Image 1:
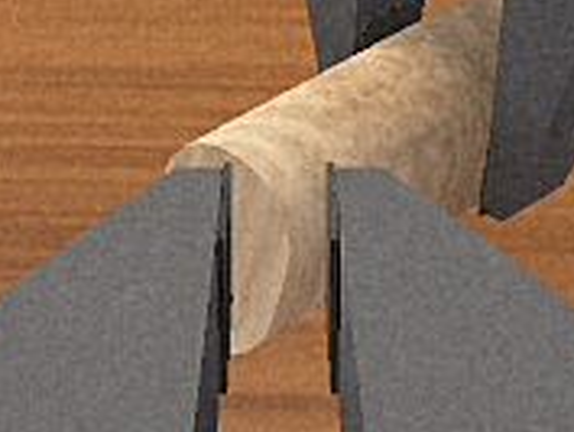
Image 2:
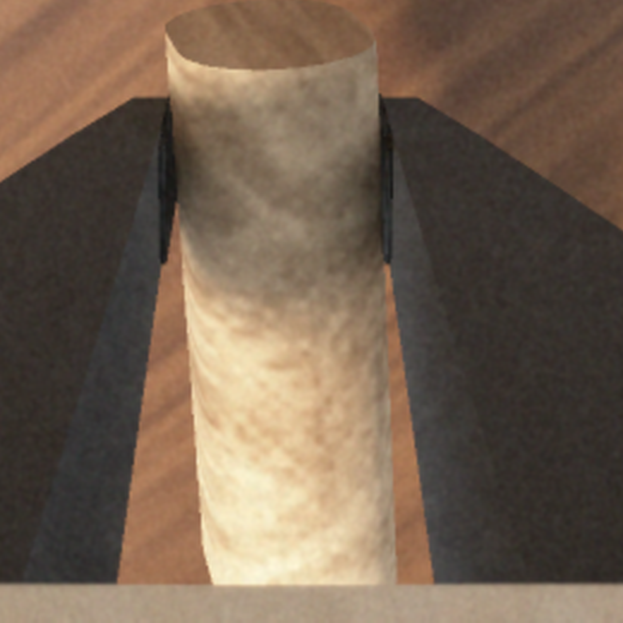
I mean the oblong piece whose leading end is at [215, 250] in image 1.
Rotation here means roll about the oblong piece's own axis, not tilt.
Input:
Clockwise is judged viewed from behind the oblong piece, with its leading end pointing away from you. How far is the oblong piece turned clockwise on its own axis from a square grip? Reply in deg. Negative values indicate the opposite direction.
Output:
-11.5
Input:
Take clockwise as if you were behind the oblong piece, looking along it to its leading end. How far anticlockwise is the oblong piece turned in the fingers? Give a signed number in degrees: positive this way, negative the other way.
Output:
11.5
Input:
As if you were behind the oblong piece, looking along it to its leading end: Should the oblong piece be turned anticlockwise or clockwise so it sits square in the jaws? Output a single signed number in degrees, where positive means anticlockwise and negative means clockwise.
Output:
-11.5
